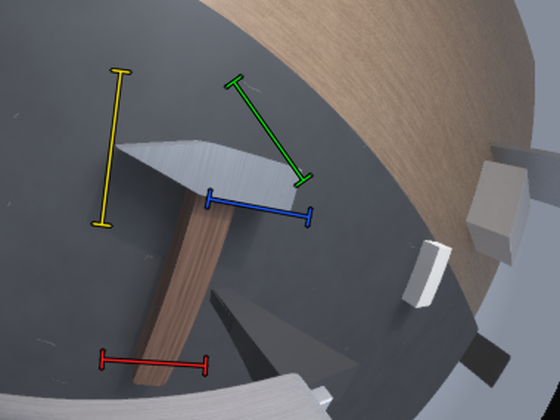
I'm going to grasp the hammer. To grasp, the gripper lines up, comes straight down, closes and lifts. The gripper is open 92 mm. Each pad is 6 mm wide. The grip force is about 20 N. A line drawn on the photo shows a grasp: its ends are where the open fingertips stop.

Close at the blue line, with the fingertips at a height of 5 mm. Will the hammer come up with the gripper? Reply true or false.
false
